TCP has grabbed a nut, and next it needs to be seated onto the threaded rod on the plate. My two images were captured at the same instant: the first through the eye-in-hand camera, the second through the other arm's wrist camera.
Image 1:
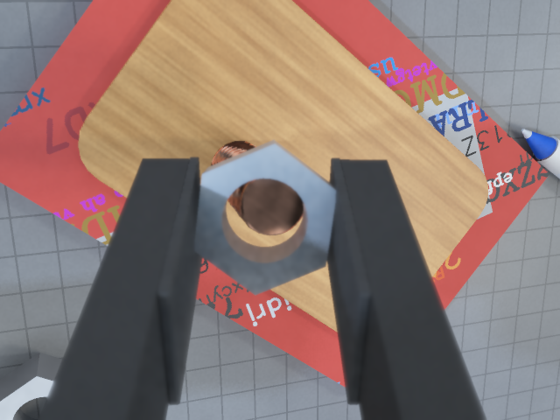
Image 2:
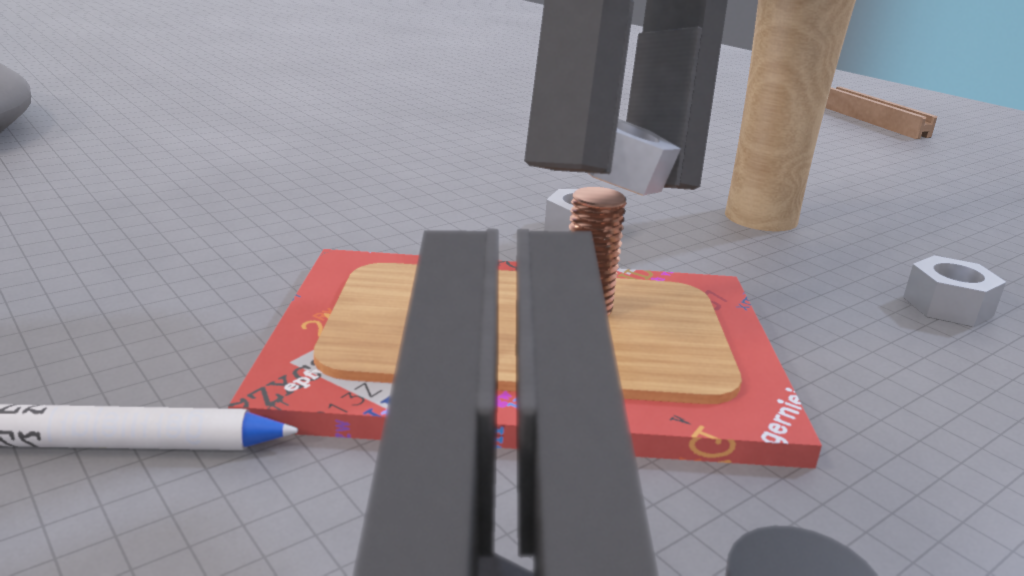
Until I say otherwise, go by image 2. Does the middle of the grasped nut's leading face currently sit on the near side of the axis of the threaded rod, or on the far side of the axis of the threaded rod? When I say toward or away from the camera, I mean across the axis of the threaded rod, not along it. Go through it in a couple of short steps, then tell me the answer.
Image 2: leading end at (613, 175), threaded rod at (599, 195)
Image 1: leading end at (264, 209), threaded rod at (274, 203)
Let g be the gap along the axis, d the offset away from image 2's camera, and s the offset to the right in image 2
s ≈ 2.4 mm
In image 2 it looks 4.5 mm out along the axis: 0.95 g + 0.32 d = 4.5
In image 1 it looks 1.7 mm across the axis (down is positive): 1.0 d + 0.02 s = 1.7
Solving: g = 4.2 mm, d = 1.7 mm
Answer: Far side

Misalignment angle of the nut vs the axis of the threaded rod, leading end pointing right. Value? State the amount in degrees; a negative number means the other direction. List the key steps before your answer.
Leading end at (613, 175)
10 mm back along its center line: (631, 131)
If it were straight, that would be at (618, 129)
The difference has a component of 13.3 px right
At about 4.82 px/mm, that's 13.3 / 4.82 = 2.8 mm
Its rear end leans asin(2.8 / 10) = 16° that way, so its leading end points left
Answer: -16

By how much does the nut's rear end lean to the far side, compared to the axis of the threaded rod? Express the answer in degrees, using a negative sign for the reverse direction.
6

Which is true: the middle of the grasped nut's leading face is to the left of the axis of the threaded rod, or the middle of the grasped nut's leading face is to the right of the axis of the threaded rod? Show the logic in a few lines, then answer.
Leading end at (613, 175), threaded rod at (599, 195)
Gap along the axis ≈ 4.2 mm
Pushed straight on, it lands at (611, 193)
Its miss has a component of 11.1 px right
Scale that way ≈ 4.67 px/mm
Offset = 11.1 / 4.67 = 2.4 mm
Answer: Right
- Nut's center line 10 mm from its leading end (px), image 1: (264, 220)
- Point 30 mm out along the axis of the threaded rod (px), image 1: (344, 269)
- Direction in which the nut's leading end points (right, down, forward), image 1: [-0.01, -0.16, 0.99]
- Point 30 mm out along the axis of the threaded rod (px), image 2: (615, 51)
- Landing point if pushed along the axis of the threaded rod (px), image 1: (258, 202)

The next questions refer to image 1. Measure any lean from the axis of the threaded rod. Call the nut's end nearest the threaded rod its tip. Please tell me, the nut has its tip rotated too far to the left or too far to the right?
Too far to the right.

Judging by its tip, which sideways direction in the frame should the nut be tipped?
Left

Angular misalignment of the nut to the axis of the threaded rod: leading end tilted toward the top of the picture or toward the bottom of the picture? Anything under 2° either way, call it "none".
Down

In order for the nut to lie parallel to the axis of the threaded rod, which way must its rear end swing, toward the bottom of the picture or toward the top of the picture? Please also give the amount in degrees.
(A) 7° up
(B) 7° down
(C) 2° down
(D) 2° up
B
